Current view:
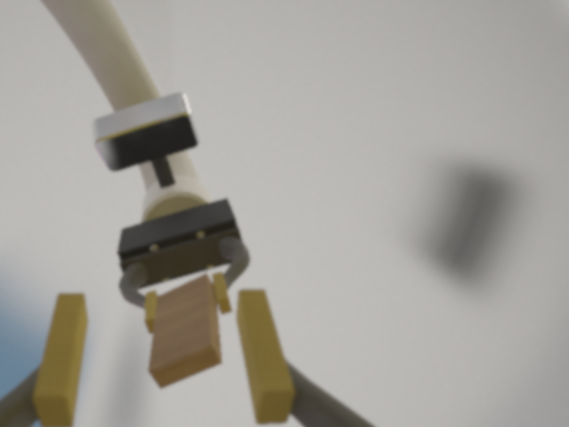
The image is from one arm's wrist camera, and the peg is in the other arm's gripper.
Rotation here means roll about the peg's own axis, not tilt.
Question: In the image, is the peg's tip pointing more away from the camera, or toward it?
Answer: Toward
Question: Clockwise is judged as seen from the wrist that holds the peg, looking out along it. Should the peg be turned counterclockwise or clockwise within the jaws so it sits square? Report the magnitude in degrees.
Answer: Counterclockwise, 12 degrees
